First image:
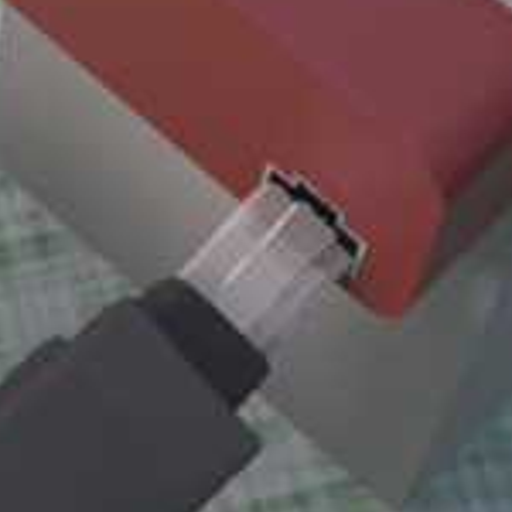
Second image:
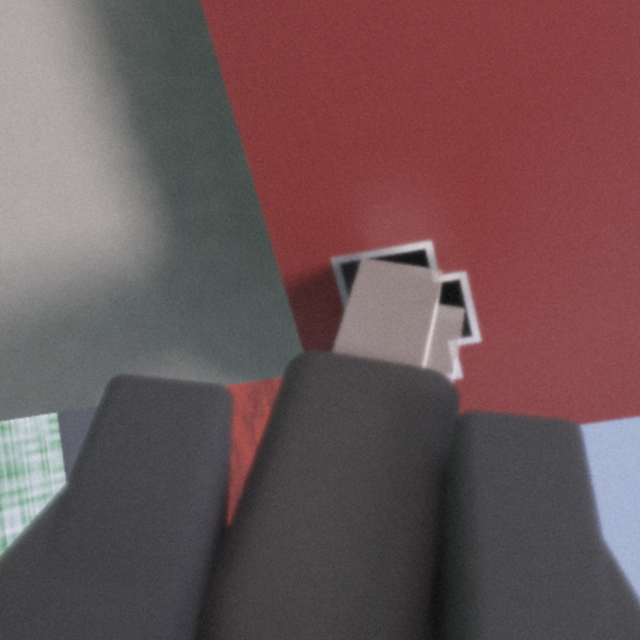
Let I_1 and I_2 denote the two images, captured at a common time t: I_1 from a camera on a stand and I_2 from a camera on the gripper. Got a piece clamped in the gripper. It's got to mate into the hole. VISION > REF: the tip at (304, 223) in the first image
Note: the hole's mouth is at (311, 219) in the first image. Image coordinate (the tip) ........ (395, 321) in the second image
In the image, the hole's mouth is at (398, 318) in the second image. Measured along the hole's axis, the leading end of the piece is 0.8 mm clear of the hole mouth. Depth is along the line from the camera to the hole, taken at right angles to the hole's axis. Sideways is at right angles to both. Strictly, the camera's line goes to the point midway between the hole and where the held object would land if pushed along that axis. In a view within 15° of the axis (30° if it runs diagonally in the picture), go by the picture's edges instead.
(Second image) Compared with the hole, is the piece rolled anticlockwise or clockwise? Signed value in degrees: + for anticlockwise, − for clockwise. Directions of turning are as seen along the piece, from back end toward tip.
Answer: -18
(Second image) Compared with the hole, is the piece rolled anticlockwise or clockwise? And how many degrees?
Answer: clockwise, 18°
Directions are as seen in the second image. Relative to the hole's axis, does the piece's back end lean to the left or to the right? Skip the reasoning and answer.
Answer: left
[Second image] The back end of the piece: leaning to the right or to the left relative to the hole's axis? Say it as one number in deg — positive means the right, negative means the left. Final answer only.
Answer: -5
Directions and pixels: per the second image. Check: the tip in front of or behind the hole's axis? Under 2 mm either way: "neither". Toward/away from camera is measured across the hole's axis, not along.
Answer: neither
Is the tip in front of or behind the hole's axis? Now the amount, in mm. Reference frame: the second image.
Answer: in front, 0.2 mm
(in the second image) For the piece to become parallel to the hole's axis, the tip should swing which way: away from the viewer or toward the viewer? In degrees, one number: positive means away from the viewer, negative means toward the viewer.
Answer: 4
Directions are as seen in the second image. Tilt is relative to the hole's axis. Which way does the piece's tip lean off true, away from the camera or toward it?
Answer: Toward
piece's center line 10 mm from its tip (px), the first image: (243, 291)
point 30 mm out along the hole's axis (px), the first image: (118, 410)
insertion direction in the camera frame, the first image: [0.70, -0.63, 0.33]
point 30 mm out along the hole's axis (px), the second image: (377, 557)
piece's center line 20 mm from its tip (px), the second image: (356, 477)
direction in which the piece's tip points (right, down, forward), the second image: [0.17, -0.51, 0.84]
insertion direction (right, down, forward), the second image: [0.08, -0.47, 0.88]
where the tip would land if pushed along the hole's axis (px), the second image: (396, 316)
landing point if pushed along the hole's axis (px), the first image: (309, 218)
